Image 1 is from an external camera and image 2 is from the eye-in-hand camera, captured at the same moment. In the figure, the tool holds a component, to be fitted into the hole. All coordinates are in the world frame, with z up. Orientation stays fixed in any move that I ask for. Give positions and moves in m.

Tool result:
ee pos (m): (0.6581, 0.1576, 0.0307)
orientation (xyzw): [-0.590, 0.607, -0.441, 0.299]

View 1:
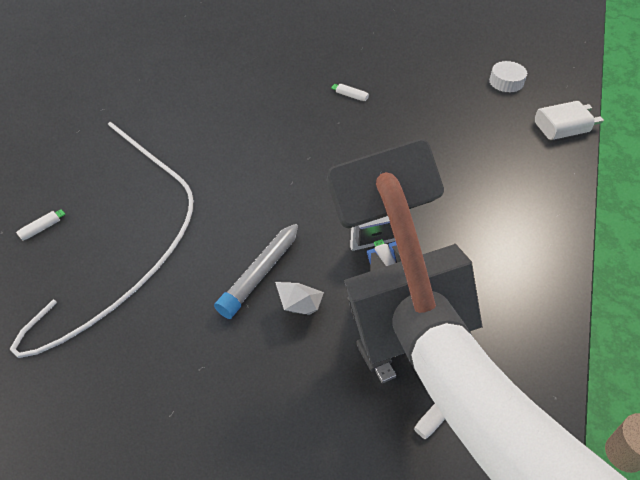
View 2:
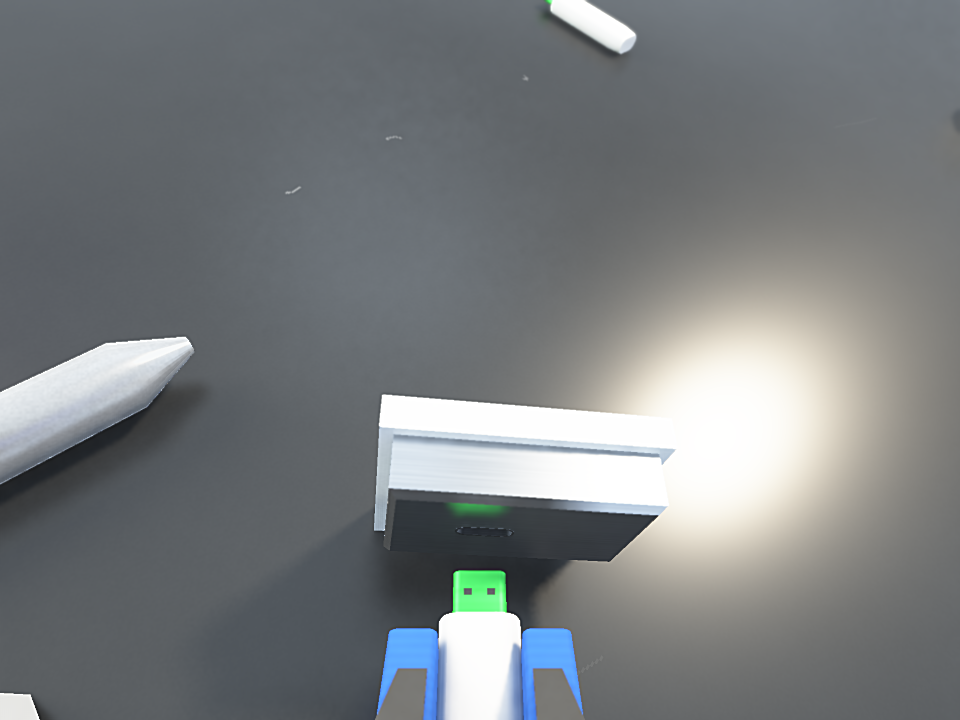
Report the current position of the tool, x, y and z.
(0.6581, 0.1576, 0.0307)
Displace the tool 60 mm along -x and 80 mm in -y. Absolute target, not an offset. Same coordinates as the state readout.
(0.5981, 0.0776, 0.0307)
